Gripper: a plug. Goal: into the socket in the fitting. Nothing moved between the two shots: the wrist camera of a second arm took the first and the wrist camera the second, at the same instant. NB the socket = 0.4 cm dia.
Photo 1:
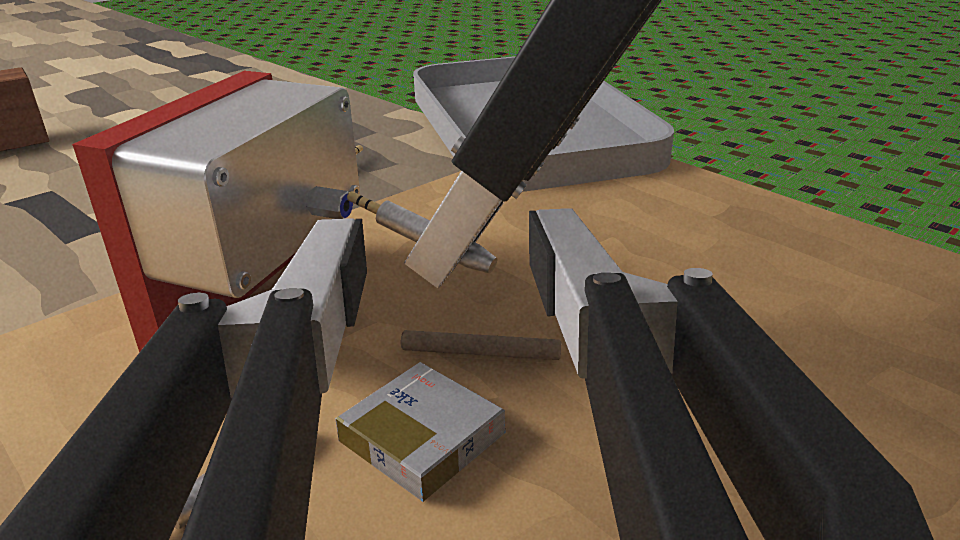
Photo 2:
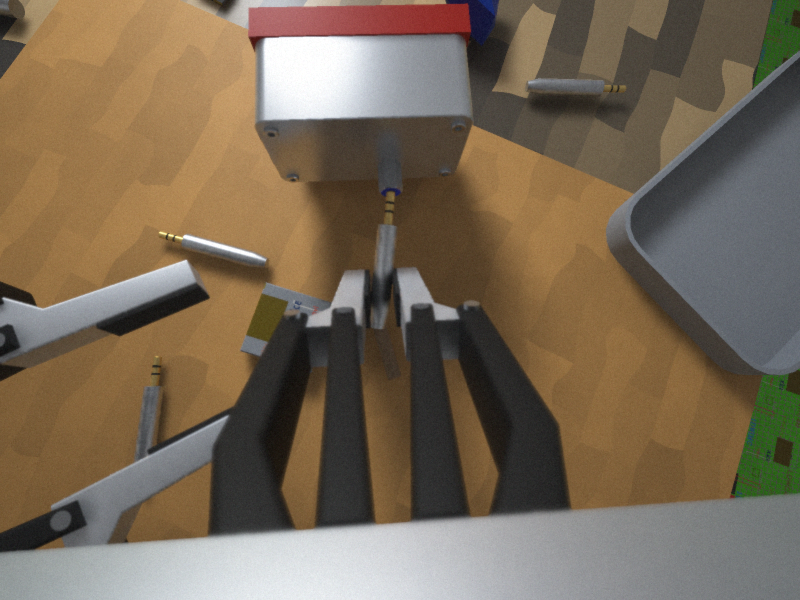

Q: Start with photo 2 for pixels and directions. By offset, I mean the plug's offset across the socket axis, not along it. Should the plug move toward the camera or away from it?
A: away

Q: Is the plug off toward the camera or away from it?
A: toward

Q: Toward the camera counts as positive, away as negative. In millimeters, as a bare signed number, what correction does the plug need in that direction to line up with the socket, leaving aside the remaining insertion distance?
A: -4.1

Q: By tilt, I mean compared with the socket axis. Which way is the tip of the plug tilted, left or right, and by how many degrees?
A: Right, 9 degrees

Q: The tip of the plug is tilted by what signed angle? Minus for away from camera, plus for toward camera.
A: +12°
